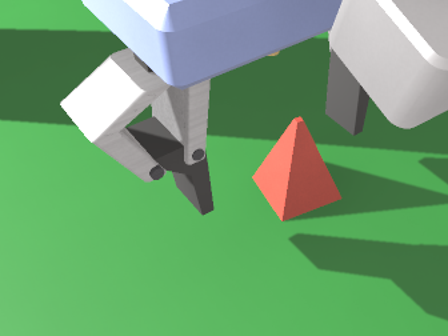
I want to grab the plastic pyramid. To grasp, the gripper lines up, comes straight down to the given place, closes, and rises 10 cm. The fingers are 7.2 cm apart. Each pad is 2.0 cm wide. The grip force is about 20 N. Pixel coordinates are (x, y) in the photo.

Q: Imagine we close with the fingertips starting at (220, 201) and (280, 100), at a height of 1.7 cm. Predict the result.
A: It slips out as the fingers close.
